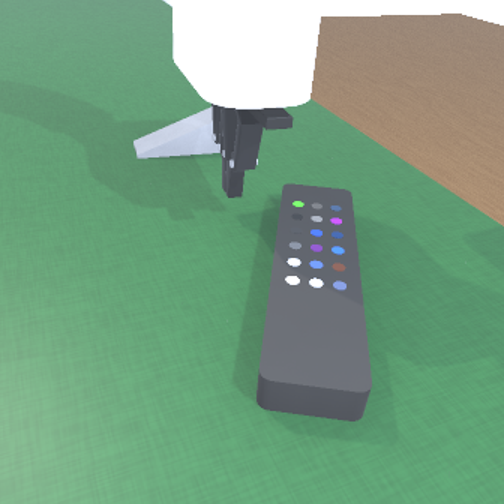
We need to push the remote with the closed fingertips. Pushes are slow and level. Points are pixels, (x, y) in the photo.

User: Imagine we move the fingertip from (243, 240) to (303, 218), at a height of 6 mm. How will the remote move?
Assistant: It slides, and turns clockwise by about 15° (seen from above).
